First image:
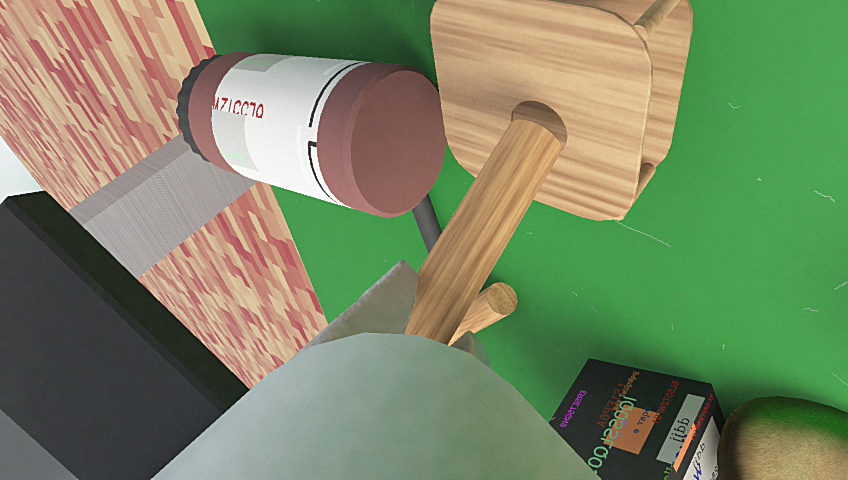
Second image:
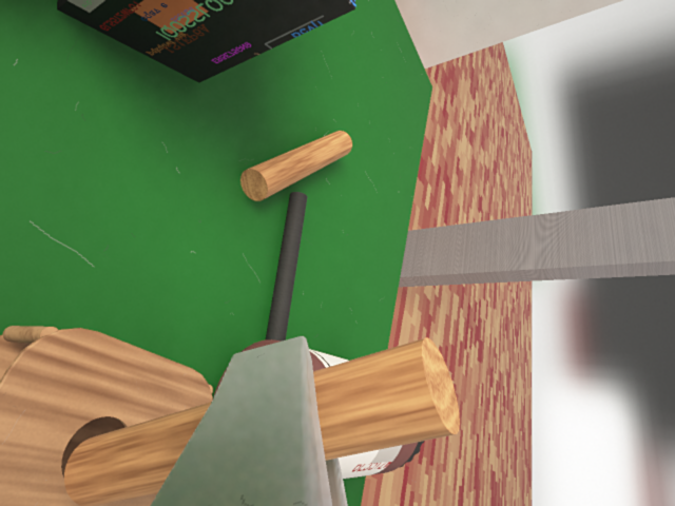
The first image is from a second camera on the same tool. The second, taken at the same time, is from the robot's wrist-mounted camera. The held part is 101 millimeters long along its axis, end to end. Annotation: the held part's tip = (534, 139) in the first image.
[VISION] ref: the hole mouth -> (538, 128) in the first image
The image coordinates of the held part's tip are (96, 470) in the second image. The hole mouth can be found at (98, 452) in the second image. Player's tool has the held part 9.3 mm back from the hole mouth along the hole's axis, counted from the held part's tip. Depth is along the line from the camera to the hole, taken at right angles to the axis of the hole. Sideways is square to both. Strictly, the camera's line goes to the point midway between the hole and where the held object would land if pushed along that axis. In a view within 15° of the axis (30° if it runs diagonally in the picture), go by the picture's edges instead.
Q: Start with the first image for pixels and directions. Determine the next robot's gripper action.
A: Tilt the held part's back end 10 degrees to the left and 15 degrees nearer to the camera, pivoting on its tip. Shift the held part 1 mm to the left and 5 mm further from the camera. Then guide it straight in.
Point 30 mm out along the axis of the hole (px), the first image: (487, 184)
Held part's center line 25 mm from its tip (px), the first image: (494, 205)
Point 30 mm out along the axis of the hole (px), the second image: (158, 472)
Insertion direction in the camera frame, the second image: [-0.83, 0.09, 0.54]
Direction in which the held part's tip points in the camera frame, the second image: [-0.86, 0.36, 0.37]
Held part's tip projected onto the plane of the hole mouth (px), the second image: (80, 463)
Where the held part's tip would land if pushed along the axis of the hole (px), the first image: (549, 122)
